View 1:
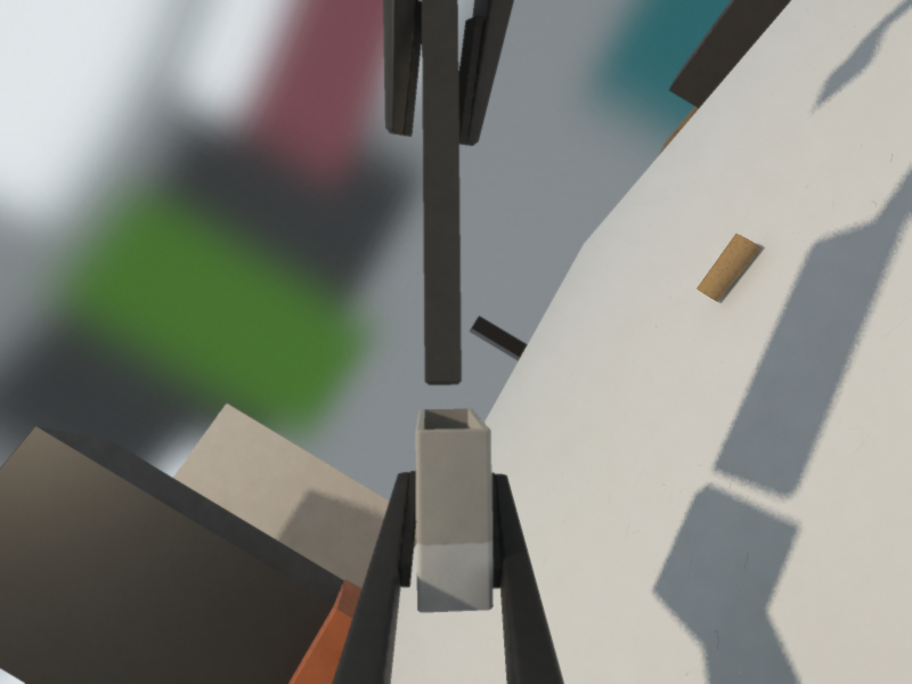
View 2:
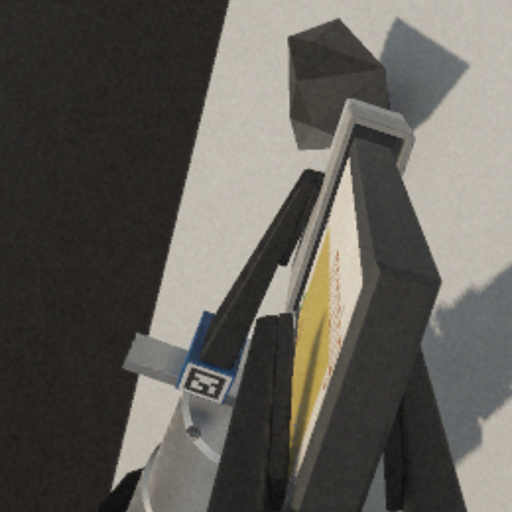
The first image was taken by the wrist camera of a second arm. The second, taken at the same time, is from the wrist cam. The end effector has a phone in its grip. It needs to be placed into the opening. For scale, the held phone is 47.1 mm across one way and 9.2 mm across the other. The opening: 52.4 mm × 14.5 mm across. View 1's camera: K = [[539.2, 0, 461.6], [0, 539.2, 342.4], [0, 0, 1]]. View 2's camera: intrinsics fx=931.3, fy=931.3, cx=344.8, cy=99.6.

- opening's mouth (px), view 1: [449, 417]
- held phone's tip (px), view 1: [441, 381]
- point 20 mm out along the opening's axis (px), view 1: [448, 348]
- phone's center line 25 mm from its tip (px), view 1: [440, 296]
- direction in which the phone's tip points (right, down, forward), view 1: [0.01, 1.00, -0.03]
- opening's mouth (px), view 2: [349, 226]
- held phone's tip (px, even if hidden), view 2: [342, 230]
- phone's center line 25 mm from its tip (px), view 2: [343, 258]
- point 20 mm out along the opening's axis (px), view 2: [350, 246]
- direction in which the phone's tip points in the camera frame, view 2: [-0.01, -0.11, 0.99]
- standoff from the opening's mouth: 10 mm
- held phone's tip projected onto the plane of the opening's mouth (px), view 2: [342, 220]
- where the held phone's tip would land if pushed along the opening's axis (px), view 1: [441, 417]

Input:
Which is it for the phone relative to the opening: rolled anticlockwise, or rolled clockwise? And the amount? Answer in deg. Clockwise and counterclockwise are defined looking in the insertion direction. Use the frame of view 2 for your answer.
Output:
0°

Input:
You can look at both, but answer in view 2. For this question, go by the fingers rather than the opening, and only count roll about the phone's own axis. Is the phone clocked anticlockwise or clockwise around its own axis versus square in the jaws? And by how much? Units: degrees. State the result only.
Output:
19° clockwise

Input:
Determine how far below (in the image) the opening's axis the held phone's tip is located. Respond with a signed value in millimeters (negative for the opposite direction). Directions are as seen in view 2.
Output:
-1

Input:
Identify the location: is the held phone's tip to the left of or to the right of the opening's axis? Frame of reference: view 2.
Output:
left

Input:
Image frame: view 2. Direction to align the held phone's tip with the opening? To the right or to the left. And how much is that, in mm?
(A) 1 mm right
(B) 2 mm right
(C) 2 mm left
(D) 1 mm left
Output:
B

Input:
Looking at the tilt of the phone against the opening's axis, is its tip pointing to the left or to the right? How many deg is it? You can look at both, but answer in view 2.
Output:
0°

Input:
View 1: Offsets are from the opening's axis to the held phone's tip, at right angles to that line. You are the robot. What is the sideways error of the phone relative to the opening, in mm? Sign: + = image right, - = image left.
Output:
-2 mm

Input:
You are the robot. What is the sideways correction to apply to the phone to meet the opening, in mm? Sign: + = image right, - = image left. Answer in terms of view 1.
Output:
+2 mm
